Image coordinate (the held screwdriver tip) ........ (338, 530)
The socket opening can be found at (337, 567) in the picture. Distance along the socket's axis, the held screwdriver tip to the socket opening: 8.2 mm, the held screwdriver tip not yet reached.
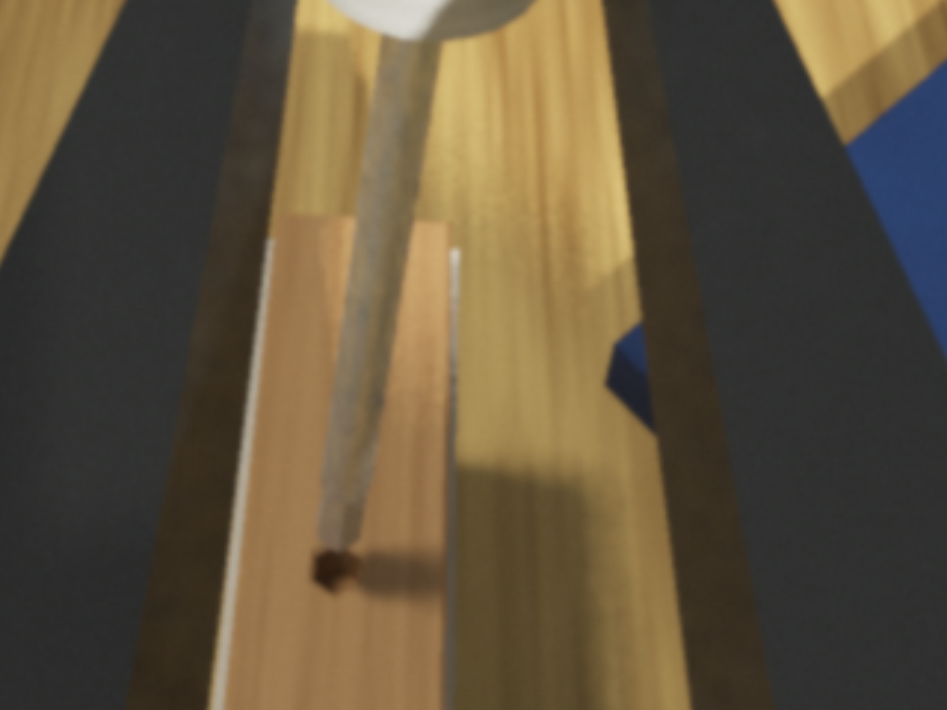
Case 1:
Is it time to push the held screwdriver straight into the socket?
Not yet. Tilt the held screwdriver's upper end 2 deg left and 2 deg toward the camera, pivoting on its tip. Then push it straight in.
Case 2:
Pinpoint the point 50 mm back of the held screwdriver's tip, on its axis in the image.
(382, 238)
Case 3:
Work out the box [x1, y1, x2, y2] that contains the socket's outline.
[314, 542, 360, 592]
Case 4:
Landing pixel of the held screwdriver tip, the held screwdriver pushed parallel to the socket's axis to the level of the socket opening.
(335, 567)
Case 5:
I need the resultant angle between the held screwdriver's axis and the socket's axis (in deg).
3 deg
